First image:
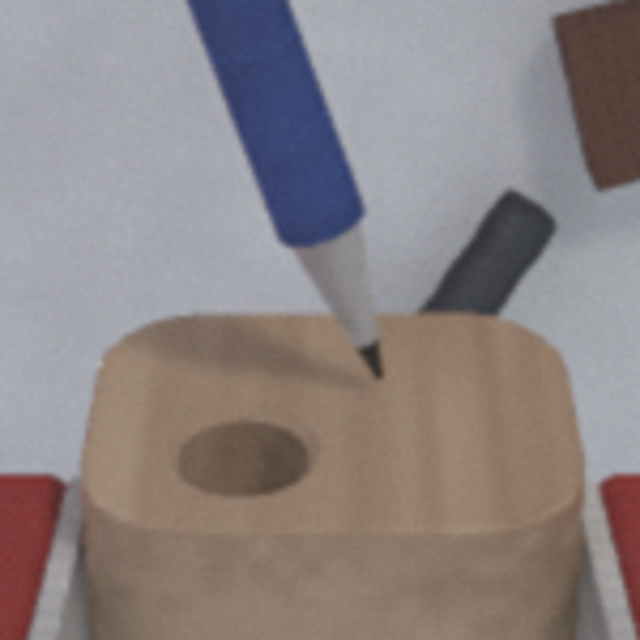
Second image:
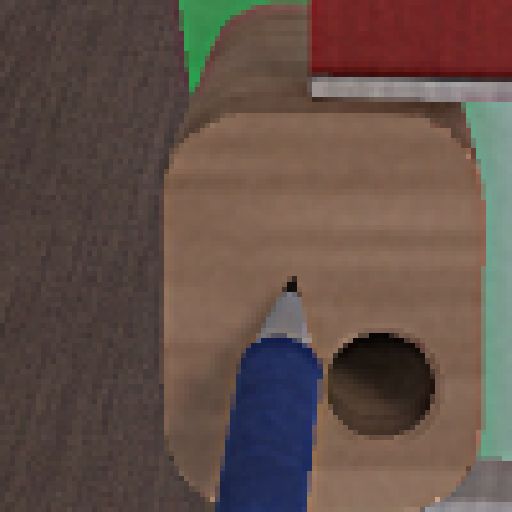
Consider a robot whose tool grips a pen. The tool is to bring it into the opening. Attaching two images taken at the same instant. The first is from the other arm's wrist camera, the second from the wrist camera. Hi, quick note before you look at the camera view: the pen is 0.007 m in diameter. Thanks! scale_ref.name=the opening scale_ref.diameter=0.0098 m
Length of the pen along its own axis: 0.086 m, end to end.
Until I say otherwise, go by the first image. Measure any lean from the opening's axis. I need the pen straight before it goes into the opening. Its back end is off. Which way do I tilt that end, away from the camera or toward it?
Toward the camera.
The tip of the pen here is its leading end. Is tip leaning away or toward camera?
toward
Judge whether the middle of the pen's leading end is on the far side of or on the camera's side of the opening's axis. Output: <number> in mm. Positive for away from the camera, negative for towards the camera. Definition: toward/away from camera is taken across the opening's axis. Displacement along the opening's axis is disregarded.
7.6
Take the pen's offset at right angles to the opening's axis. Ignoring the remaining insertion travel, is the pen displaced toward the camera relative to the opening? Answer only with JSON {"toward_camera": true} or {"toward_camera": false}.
{"toward_camera": false}
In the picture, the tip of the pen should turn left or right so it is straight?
left
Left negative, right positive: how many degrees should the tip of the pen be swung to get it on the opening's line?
-18.8°
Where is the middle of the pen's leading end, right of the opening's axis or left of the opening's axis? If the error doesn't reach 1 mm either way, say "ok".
right
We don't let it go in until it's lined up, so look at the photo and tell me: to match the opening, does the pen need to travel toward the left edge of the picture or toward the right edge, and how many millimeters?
Toward the left edge, 10.2 mm
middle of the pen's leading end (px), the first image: (379, 376)
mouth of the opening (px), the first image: (243, 450)
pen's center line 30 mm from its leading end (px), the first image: (248, 29)
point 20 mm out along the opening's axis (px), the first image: (238, 209)
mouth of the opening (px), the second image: (379, 388)
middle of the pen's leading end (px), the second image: (292, 280)
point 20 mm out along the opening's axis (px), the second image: (382, 459)
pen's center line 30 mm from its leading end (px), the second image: (263, 492)
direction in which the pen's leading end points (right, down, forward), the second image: [0.11, -0.49, 0.87]
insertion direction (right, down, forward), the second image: [0.06, -0.18, 0.98]
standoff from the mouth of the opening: 1.3 mm
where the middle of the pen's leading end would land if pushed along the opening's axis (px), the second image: (292, 277)
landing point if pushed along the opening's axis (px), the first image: (379, 391)
